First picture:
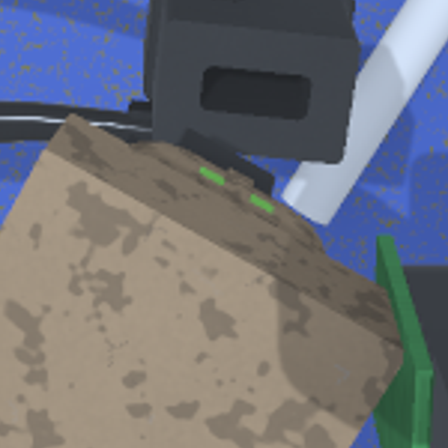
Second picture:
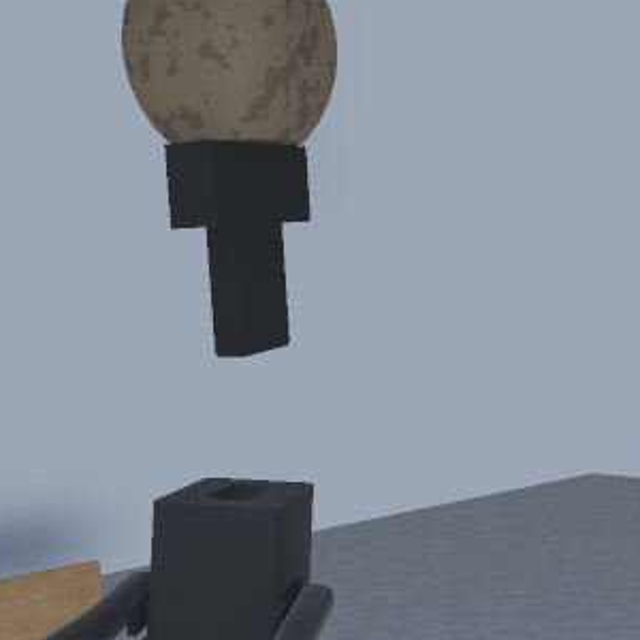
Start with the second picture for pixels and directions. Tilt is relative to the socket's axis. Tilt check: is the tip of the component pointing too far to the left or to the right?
right
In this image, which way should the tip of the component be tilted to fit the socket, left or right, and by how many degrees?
Left, 6.4 degrees
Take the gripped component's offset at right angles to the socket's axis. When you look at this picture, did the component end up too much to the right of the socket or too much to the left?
right
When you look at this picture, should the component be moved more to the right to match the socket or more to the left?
left
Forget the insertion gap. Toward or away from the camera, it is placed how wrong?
Too much toward the camera
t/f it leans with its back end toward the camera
true
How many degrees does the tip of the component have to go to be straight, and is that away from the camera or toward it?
7.4°, toward the camera
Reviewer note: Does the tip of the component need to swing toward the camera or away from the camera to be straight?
The tip needs to swing 7.4° toward the camera.
